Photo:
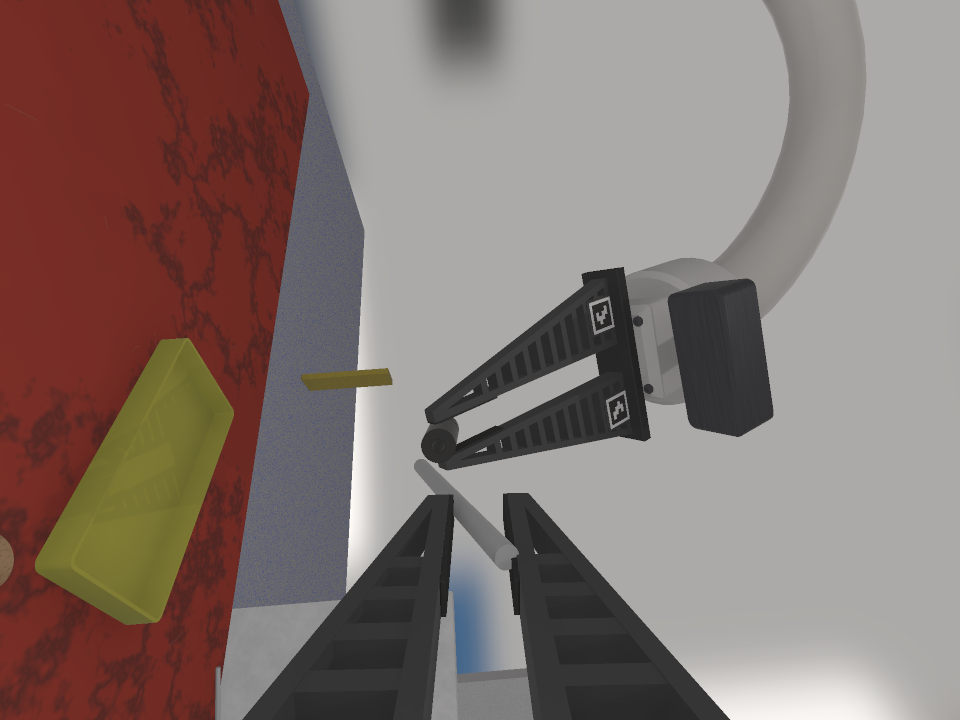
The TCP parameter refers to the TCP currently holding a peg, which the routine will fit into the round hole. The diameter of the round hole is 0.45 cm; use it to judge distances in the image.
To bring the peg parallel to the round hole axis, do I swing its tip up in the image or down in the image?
Up
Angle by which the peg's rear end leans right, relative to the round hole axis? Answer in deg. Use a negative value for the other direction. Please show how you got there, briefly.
Tip at (421, 466)
50 mm back along its center line: (474, 523)
If it were straight, that would be at (392, 536)
The difference has a component of 81.4 px right
At about 5.18 px/mm, that's 81.4 / 5.18 = 15.7 mm
Its rear end leans asin(15.7 / 50) = 18° that way, so its tip points left
Final answer: 18
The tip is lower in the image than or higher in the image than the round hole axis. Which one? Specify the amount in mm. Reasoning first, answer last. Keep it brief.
Tip at (421, 466), round hole at (438, 446)
Gap along the axis ≈ 29.8 mm
Pushed straight in, it lands at (430, 443)
Its miss has a component of 2.9 px up in the image
Scale that way ≈ 2.81 px/mm
Offset = 2.9 / 2.81 = 1.0 mm
Final answer: 1.0 mm higher
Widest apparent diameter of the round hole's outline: 13 px
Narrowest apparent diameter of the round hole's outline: 13 px
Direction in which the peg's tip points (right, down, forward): [-0.32, -0.02, 0.95]
